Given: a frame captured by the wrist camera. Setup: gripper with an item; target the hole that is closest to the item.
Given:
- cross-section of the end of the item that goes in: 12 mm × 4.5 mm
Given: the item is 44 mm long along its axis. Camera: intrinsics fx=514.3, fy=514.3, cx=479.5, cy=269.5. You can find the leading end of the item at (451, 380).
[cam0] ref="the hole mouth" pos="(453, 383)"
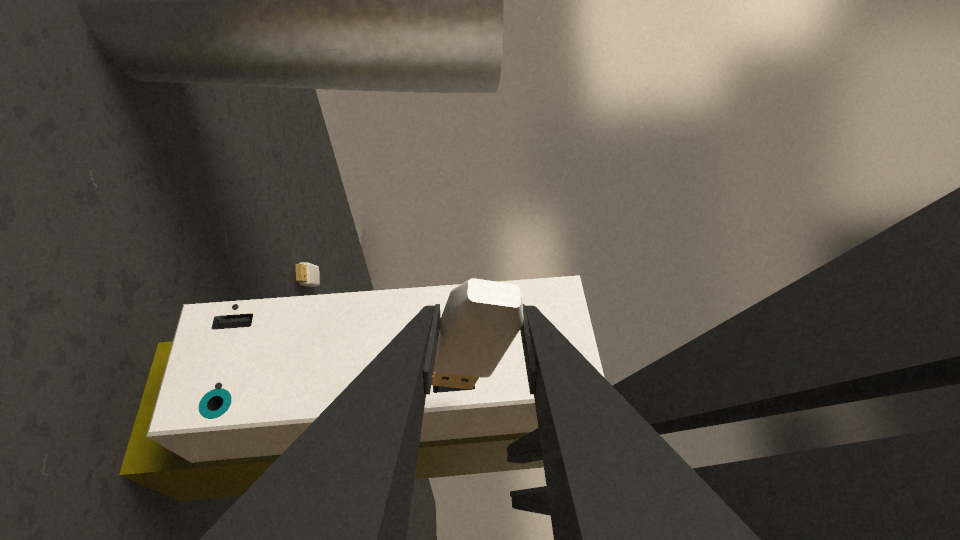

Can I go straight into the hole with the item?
No. Swing the item's rear end 14.3 degrees to the left, pivoting on its tip. Roll it 5.1 degrees anticlockwise, as seen from its rear end. Move the item 0.6 mm to the right and 4.3 mm away from the viewer. Then push it straight in.
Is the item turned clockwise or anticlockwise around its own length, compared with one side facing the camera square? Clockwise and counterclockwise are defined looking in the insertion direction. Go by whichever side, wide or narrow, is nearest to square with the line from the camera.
anticlockwise
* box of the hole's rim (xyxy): [432, 373, 475, 393]
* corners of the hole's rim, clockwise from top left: (432, 377), (473, 373), (475, 389), (433, 393)
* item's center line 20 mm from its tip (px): (467, 346)
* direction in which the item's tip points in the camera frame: [-0.25, 0.58, 0.78]
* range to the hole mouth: 15.8 cm
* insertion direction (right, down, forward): [0.00, 0.57, 0.82]
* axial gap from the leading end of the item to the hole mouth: 12.8 mm
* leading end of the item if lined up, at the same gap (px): (451, 365)
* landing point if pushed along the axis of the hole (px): (453, 397)
